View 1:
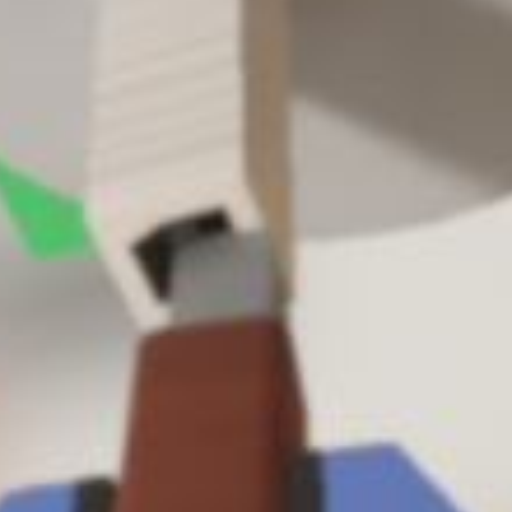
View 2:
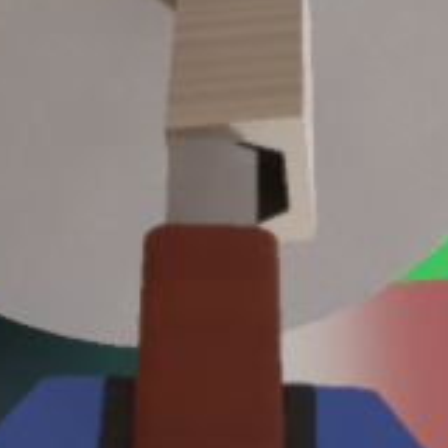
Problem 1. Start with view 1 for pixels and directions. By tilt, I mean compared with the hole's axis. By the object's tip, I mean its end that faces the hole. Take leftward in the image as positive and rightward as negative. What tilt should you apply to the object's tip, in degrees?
3°

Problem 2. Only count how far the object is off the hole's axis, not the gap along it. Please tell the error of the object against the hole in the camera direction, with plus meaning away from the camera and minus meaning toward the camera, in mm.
+0.8 mm

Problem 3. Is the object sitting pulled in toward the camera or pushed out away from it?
Pushed out away from the camera, 0.8 mm.

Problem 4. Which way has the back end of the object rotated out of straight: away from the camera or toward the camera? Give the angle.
Toward the camera, 6°

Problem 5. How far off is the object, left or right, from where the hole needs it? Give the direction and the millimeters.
2.9 mm right

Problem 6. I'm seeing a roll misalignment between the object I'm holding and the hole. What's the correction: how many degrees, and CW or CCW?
9° CCW

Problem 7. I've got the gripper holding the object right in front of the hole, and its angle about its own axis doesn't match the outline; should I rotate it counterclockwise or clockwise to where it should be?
Rotate it 9° counterclockwise.
